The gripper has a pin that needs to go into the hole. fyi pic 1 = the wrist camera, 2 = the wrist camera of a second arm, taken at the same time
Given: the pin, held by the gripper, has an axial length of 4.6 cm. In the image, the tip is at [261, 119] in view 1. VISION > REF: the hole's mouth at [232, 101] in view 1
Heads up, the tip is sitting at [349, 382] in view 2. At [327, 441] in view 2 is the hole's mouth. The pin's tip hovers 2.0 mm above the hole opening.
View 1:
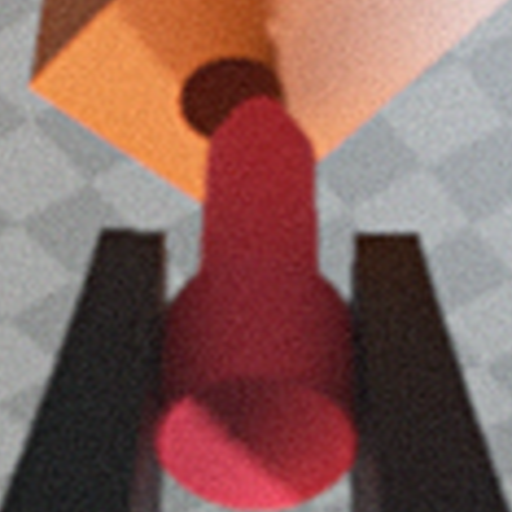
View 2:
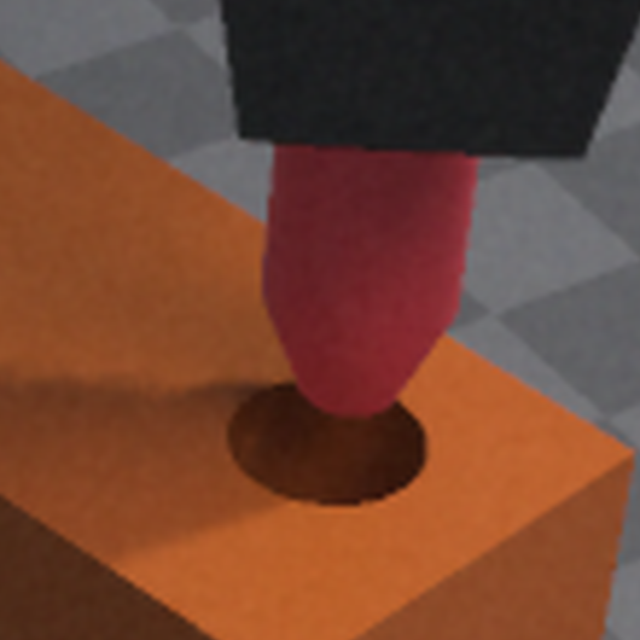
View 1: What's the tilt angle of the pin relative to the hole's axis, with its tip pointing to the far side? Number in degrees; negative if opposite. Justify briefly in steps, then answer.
If it were straight, the pin would be seen about 36° from end-on
It's seen about 36° from end-on
Its back end leans 36 - 36 = 0°
Final answer: 0

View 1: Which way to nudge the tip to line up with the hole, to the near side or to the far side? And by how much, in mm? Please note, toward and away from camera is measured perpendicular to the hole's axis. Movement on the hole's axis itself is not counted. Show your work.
View 1: tip at [261, 119], hole at [232, 101]
View 2: tip at [349, 382], hole at [327, 441]
Let g be the gap along the axis, d the offset away from view 1's camera, and s the offset to the right in view 1
s ≈ 3.0 mm
In view 1 it looks 2.1 mm out along the axis: 0.58 g + 0.81 d - 0.01 s = 2.1
In view 2 it looks 3.5 mm out along the axis: 0.79 g + 0.08 d + 0.61 s = 3.5
Solving: g = 2.0 mm, d = 1.2 mm
Final answer: 1.2 mm to the near side

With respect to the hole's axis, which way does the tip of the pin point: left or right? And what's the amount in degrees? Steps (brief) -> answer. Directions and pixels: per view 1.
Tip at [261, 119]
30 mm back along its center line: [258, 313]
If it were straight, that would be at [276, 315]
The difference has a component of 17.6 px left
At about 11.01 px/mm, that's 17.6 / 11.01 = 1.6 mm
Its back end leans asin(1.6 / 30) = 3° that way, so its tip points right
Final answer: 3° right
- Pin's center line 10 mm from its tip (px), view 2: [365, 248]
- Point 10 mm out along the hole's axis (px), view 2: [344, 302]
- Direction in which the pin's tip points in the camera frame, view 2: [-0.02, 0.61, 0.79]
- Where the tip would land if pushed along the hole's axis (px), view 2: [345, 409]
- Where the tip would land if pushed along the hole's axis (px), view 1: [260, 108]
